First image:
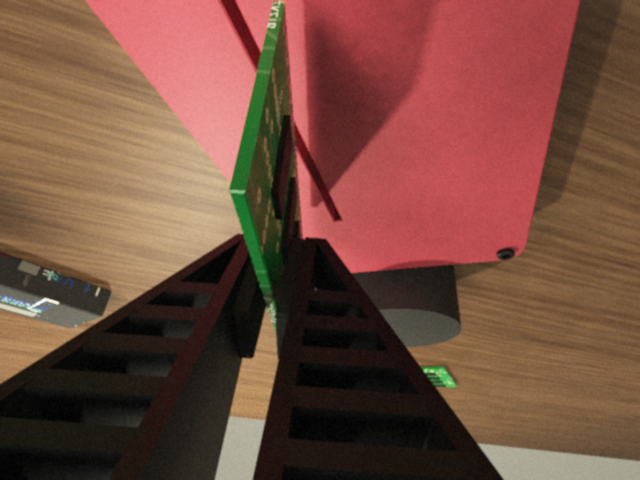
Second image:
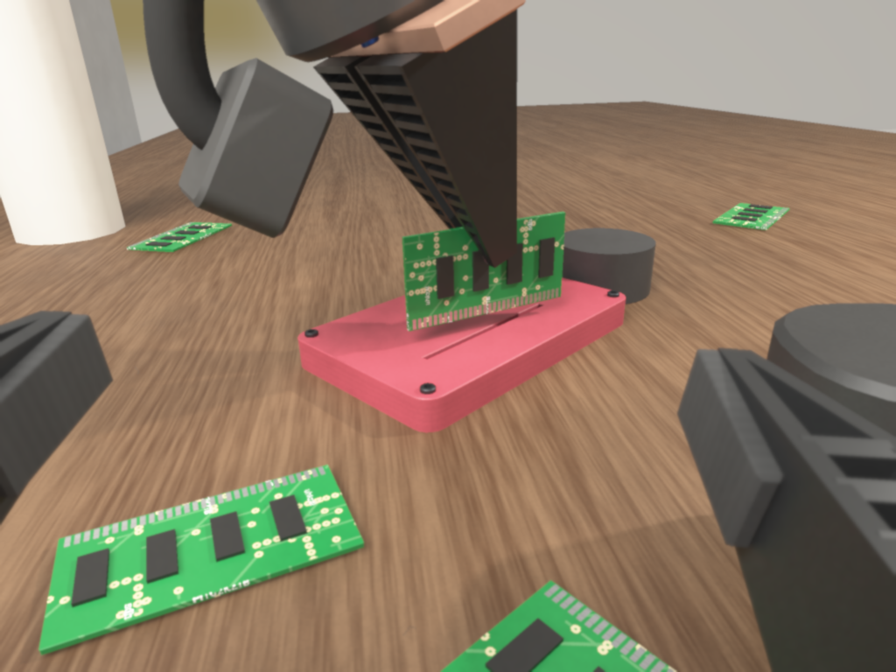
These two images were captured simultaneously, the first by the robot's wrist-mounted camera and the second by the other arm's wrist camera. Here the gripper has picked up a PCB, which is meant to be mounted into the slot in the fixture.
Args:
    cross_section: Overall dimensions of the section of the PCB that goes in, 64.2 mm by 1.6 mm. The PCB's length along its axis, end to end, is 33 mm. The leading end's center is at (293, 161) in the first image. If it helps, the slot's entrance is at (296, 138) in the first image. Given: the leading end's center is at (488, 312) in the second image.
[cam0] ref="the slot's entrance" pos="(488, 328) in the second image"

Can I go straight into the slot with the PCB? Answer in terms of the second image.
No. Roll the PCB 18° anticlockwise, as seen from its rear end. Then slide it straight in.
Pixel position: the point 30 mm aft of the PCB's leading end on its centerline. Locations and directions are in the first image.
(275, 296)
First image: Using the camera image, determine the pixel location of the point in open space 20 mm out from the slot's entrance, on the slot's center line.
(286, 215)
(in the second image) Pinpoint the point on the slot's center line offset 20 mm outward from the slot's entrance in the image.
(488, 277)
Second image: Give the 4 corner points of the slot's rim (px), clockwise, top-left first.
(423, 356), (537, 304), (542, 305), (428, 358)
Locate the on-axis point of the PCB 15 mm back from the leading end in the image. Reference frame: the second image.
(488, 273)
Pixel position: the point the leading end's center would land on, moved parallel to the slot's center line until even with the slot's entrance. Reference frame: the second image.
(488, 328)
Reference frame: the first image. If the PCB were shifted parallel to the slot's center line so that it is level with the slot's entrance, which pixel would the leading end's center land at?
(296, 138)
